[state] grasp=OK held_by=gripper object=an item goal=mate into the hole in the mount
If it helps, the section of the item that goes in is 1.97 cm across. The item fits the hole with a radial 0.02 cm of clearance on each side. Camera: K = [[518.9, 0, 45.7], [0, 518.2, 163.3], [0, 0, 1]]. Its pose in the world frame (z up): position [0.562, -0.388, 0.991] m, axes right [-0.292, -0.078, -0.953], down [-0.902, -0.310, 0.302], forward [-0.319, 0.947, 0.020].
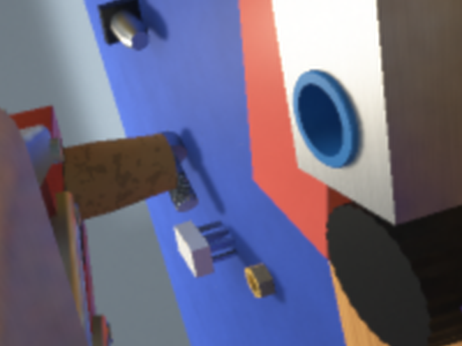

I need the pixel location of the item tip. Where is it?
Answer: (167, 161)
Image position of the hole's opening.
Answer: (319, 120)
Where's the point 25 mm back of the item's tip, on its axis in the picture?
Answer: (77, 183)
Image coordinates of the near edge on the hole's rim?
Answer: (339, 114)
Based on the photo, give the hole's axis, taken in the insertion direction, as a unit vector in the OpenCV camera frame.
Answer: [0.95, -0.30, -0.02]
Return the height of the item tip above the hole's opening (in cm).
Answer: 4.02 cm
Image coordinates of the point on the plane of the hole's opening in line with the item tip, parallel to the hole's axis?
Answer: (310, 116)
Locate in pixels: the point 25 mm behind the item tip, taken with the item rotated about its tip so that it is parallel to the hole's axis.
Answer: (78, 189)
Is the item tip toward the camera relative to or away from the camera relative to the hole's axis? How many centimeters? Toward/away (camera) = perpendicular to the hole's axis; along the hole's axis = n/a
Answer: away, 0.35 cm
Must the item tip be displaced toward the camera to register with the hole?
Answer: yes
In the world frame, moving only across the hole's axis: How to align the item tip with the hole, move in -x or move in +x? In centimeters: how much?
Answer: -x, 0.03 cm
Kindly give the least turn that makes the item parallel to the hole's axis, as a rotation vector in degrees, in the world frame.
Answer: [-1, -5, 0]
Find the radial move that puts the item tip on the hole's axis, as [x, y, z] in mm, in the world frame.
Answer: [-0.3, -3.9, 0.0]
